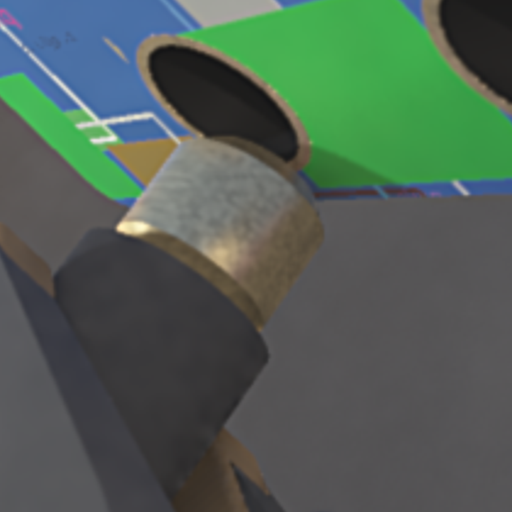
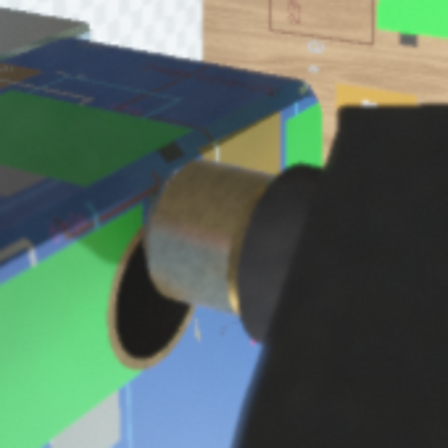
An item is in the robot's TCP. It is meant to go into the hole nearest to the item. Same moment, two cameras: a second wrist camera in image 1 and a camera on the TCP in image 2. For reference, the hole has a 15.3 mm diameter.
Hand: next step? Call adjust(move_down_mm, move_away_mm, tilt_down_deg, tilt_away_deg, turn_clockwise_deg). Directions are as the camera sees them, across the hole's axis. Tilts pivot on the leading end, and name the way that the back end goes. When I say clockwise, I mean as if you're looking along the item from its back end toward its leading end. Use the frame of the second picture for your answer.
adjust(7.1, 2.9, 0, 0, 0)
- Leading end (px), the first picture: (262, 176)
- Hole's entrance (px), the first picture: (221, 105)
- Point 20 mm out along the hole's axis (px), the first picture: (88, 283)
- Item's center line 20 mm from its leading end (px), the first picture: (133, 353)
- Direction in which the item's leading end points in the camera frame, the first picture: [0.61, -0.74, 0.28]
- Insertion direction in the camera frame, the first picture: [0.61, -0.74, 0.28]
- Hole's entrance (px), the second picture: (158, 289)
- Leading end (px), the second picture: (173, 223)
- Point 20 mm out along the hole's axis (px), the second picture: (319, 337)
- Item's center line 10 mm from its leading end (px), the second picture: (252, 244)
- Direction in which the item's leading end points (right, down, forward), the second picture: [-0.86, -0.14, 0.49]
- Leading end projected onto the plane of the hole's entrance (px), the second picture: (162, 220)
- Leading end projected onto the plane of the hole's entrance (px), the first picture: (271, 164)
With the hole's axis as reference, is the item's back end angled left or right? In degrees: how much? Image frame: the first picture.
0 degrees
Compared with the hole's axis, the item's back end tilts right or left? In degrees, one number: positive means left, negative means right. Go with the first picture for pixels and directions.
0
